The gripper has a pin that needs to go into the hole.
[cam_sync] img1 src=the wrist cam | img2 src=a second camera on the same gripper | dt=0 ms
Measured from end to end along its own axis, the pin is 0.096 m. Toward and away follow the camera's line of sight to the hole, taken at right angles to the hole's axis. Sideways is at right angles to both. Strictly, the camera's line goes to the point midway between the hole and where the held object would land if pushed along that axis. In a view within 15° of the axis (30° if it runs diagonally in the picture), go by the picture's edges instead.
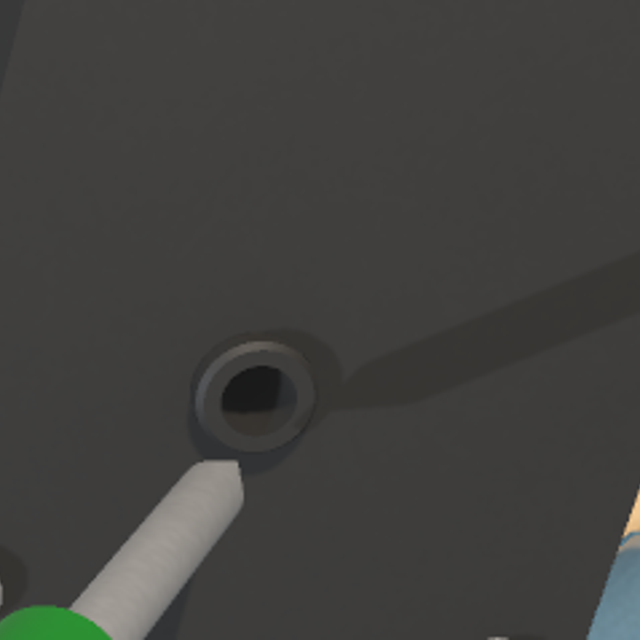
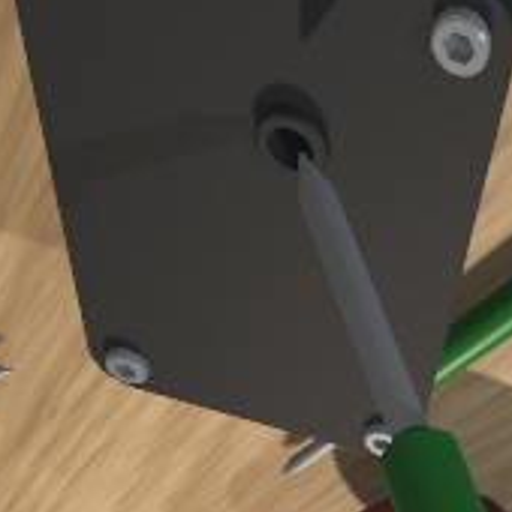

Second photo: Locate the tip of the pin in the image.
(301, 154)
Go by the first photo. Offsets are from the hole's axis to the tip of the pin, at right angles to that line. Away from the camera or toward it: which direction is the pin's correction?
Toward the camera.
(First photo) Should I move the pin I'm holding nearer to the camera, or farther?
I should move it nearer.
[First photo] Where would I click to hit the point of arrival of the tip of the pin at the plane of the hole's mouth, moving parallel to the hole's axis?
(218, 436)
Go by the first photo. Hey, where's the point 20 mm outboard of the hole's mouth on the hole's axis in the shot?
(360, 569)
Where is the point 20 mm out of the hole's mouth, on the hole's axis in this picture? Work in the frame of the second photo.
(241, 276)
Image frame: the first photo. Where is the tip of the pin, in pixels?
(234, 465)
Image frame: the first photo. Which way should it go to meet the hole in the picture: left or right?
Right
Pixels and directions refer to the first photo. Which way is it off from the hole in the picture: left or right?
Left
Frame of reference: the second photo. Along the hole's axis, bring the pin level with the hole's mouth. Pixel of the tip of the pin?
(309, 132)
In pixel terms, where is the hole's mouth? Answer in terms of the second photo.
(290, 149)
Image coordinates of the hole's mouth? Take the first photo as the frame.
(258, 401)
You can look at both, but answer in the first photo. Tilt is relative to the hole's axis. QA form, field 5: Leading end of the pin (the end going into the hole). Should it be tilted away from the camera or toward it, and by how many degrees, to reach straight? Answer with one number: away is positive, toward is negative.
-24°
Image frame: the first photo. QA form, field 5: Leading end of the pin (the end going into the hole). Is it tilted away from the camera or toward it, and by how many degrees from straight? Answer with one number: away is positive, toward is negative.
24°
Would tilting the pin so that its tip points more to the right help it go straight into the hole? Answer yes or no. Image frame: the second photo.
yes
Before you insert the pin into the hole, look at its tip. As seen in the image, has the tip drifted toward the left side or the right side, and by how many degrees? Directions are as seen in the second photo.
The left side, 30 degrees
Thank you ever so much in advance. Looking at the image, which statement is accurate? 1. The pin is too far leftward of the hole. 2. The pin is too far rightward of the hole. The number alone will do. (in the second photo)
2
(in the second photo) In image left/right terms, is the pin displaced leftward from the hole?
No
